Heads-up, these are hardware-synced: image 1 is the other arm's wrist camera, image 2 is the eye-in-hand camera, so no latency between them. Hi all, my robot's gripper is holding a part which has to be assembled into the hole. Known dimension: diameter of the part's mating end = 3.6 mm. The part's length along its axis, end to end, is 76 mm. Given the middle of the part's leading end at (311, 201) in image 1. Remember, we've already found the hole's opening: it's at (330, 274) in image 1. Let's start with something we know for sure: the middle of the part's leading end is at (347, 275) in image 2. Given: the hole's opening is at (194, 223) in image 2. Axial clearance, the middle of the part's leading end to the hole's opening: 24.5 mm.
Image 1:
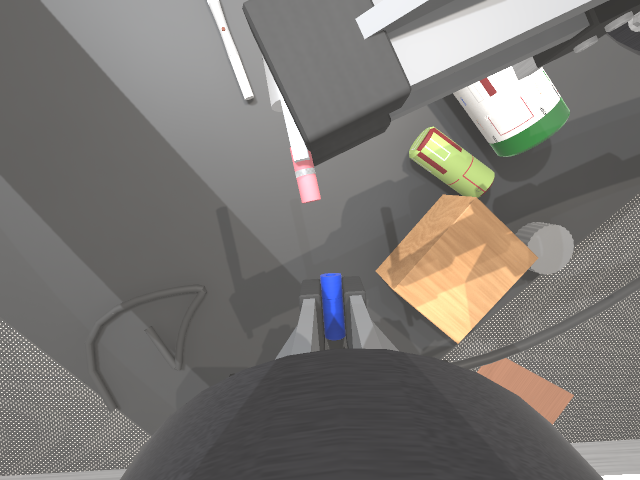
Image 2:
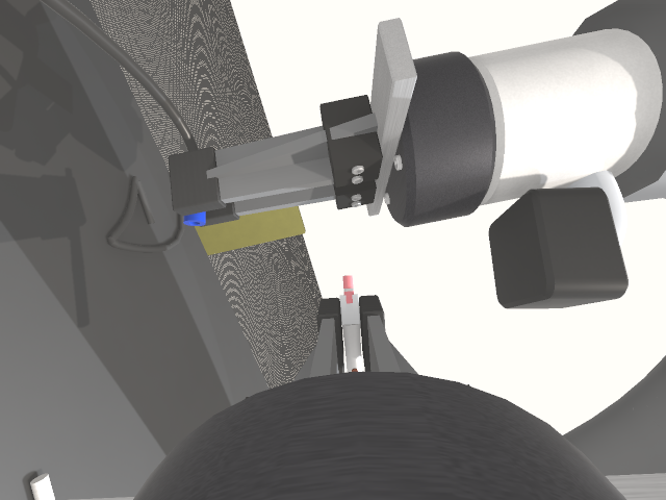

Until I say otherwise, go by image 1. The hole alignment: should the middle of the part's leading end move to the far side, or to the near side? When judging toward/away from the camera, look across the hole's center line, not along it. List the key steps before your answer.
Image 1: tip at (311, 201), hole at (330, 274)
Image 2: tip at (347, 275), hole at (194, 223)
Let g be the gap along the axis, d the offset away from image 1's camera, and s the offset to the right in image 1
s ≈ -3.3 mm
In image 1 it looks 13.7 mm out along the axis: 0.98 g + 0.18 d = 13.7
In image 2 it looks 53.5 mm across the axis (right is positive): -0.89 d - 0.45 s = 53.5
Solving: g = 24.7 mm, d = -58.4 mm
Final answer: far side
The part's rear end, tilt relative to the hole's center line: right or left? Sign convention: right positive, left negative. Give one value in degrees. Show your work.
Tip at (311, 201)
10 mm back along its center line: (299, 147)
If it were straight, that would be at (307, 146)
The difference has a component of 7.6 px left
At about 5.46 px/mm, that's 7.6 / 5.46 = 1.4 mm
Its rear end leans asin(1.4 / 10) = 8° that way, so its tip points right
Final answer: -8
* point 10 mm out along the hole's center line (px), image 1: (328, 248)
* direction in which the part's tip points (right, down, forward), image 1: [0.22, 0.97, 0.06]
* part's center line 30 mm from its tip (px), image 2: (353, 356)
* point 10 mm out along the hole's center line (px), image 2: (193, 248)
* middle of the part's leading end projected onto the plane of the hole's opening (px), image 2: (342, 213)
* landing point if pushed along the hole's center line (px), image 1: (321, 330)
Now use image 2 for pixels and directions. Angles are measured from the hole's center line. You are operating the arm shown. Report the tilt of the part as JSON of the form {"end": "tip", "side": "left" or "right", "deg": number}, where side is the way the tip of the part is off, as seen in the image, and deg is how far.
{"end": "tip", "side": "left", "deg": 2}
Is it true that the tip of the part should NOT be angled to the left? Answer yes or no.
yes
